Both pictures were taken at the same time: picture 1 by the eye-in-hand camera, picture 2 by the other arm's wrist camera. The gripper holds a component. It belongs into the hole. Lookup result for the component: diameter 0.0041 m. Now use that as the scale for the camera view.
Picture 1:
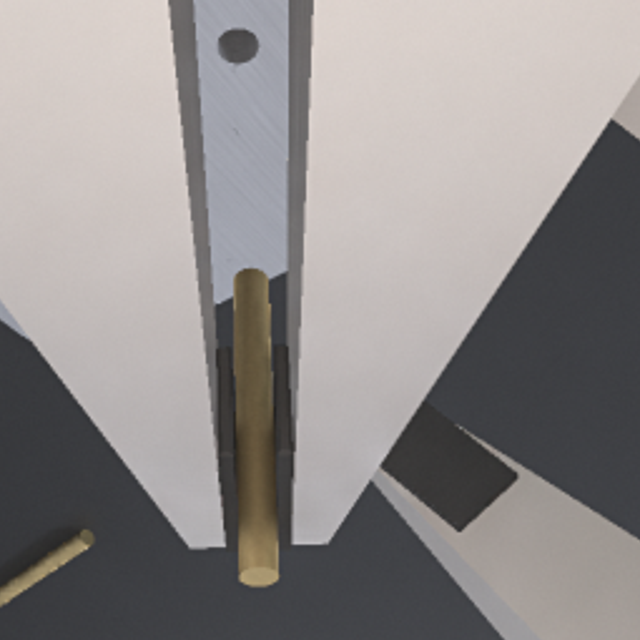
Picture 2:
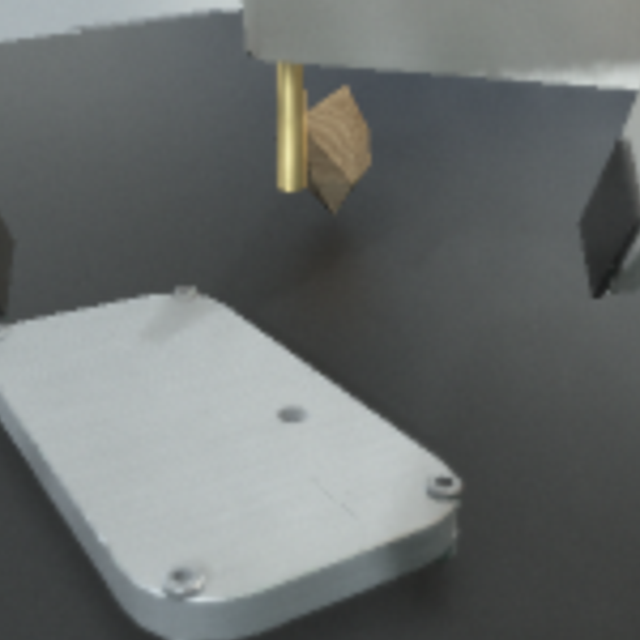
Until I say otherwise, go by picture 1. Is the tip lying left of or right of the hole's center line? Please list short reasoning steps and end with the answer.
Tip at (250, 279), hole at (238, 46)
Gap along the axis ≈ 40.5 mm
Pushed straight in, it lands at (243, 47)
Its miss has a component of 5.2 px right
Scale that way ≈ 7.53 px/mm
Offset = 5.2 / 7.53 = 0.7 mm
Answer: Right

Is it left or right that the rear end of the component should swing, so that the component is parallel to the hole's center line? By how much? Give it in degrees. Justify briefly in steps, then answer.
Tip at (250, 279)
30 mm back along its center line: (256, 497)
If it were straight, that would be at (257, 497)
The difference has a component of 1.0 px left
At about 9.5 px/mm, that's 1.0 / 9.5 = 0.1 mm
Its rear end leans asin(0.1 / 30) = 0° that way
Answer: 0°

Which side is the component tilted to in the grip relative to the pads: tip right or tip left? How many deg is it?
0°

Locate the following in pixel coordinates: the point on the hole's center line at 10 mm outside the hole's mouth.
(239, 98)

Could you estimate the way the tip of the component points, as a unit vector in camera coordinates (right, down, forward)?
[-0.02, -0.87, 0.50]

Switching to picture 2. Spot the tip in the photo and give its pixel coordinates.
(291, 187)

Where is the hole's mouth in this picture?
(293, 415)

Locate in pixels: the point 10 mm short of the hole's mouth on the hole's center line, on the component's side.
(293, 362)

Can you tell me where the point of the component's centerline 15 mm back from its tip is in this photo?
(290, 90)

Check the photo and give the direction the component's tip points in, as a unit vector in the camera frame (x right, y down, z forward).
[0.00, 0.93, 0.37]

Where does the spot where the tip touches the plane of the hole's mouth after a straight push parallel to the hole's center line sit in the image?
(292, 416)

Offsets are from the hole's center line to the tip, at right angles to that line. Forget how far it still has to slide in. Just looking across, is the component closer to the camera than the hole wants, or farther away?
closer

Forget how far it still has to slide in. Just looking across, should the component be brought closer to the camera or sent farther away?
farther away
